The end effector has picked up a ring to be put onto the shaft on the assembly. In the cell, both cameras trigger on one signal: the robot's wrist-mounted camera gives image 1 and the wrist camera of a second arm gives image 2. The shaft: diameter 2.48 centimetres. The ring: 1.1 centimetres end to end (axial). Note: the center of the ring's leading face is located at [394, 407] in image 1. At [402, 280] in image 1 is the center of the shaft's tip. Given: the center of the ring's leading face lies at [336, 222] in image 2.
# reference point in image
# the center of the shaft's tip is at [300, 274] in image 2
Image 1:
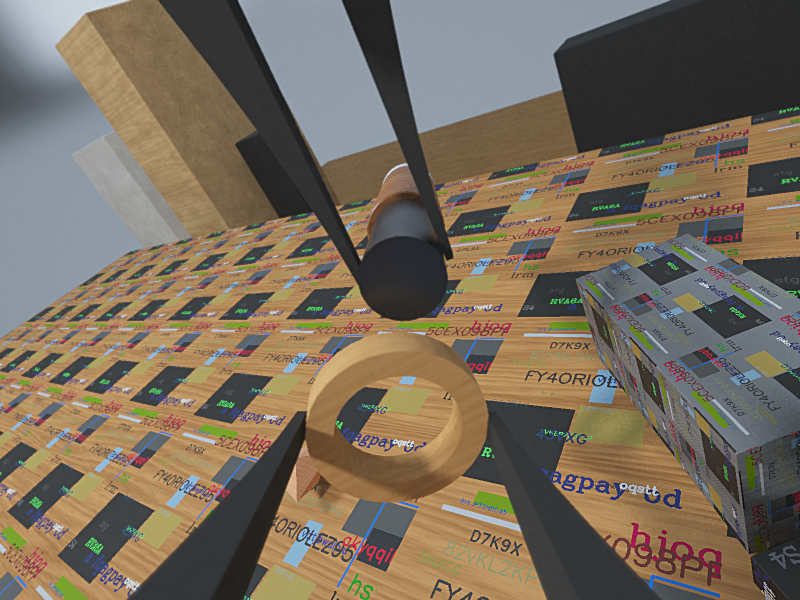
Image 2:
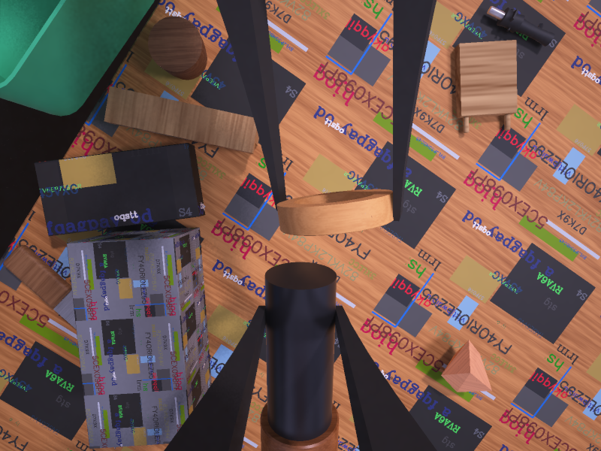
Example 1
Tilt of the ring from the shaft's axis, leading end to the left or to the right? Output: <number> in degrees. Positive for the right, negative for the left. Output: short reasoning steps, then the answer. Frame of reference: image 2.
Leading end at [336, 222]
10 mm back along its center line: [334, 199]
If it were straight, that would be at [337, 199]
The difference has a component of 3.2 px to the left
At about 2.42 px/mm, that's 3.2 / 2.42 = 1.3 mm
Its tail end leans asin(1.3 / 10) = 7° that way, so its leading end points to the right
Final answer: 7
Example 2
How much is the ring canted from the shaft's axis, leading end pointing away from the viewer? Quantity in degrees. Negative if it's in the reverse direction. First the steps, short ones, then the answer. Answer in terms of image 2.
If it were straight, the ring would be seen about 76° from end-on
It's seen about 80° from end-on
Its tail end leans 80 - 76 = 4° away from the viewer, so its leading end points toward the viewer
Final answer: -4
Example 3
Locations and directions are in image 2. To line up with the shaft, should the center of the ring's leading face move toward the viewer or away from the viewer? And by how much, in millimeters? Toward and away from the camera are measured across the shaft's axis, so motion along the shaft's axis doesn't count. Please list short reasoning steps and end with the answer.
Image 2: leading end at [336, 222], shaft at [300, 274]
Image 1: leading end at [394, 407], shaft at [402, 280]
Let g be the gap along the axis, d the offset away from image 2's camera, and s the offset to the right in image 2
s ≈ 13.1 mm
In image 2 it looks 21.6 mm out along the axis: 0.93 g + 0.38 d - 0.02 s = 21.6
In image 1 it looks 35.8 mm out along the axis: 0.33 g + 0.87 d + 0.36 s = 35.8
Solving: g = 10.5 mm, d = 31.7 mm
Final answer: Toward, 31.7 mm
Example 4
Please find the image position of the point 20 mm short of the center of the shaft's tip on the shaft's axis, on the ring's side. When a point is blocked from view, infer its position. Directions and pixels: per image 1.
[400, 307]
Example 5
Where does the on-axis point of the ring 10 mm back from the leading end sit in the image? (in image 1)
[398, 430]
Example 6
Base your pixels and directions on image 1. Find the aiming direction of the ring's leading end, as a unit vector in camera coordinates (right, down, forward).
[-0.12, -0.38, 0.91]
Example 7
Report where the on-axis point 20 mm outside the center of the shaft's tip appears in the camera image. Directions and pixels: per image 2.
[301, 218]
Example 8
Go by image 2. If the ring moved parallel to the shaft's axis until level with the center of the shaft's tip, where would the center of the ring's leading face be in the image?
[335, 247]
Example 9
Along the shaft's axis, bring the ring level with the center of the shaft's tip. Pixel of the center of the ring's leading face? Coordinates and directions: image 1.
[395, 387]
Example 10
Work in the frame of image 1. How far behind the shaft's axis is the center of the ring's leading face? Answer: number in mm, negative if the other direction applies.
34.2
